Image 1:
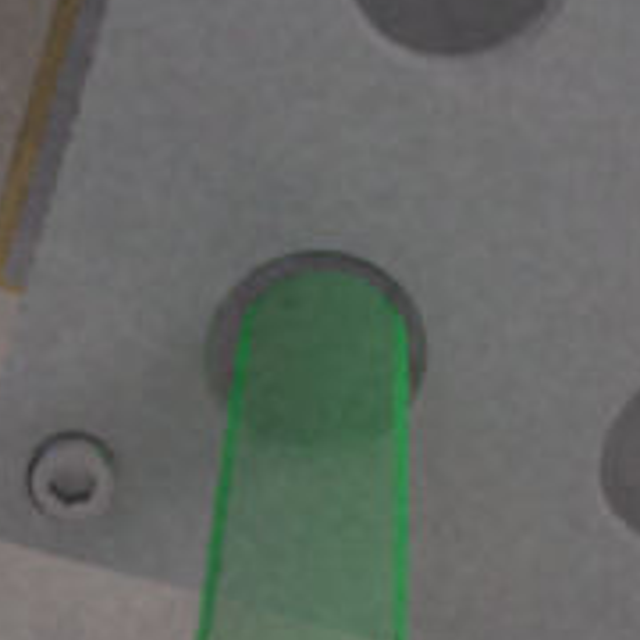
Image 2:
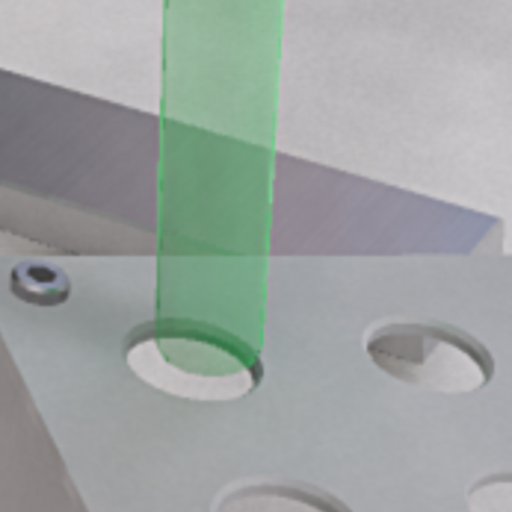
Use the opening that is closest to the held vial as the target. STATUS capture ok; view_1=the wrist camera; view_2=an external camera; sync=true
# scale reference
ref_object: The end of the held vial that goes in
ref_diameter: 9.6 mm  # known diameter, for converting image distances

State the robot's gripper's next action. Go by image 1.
Tilt the held vial's back end 7° right and 5° toward the camera, pivoting on its tip. Move the held vial 1 mm away from the camera. Then guide it straight in.

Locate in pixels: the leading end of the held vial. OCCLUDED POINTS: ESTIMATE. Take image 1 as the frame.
(323, 339)

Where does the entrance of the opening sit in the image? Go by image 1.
(315, 357)

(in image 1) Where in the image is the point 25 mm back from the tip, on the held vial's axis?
(305, 586)

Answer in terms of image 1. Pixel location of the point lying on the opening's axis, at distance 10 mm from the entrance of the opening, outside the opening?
(327, 428)

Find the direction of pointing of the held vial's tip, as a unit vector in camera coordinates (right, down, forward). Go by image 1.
[0.08, -0.51, 0.85]

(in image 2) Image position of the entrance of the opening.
(192, 358)

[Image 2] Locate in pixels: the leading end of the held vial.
(208, 350)

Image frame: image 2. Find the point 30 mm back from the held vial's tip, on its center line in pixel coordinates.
(222, 22)

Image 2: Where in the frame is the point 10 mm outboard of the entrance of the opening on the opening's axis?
(212, 260)

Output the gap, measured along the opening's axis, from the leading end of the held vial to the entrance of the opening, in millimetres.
1 mm

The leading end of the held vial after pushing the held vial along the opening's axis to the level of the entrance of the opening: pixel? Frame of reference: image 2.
(207, 357)

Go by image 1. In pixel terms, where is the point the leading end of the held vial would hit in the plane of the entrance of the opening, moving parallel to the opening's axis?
(322, 334)
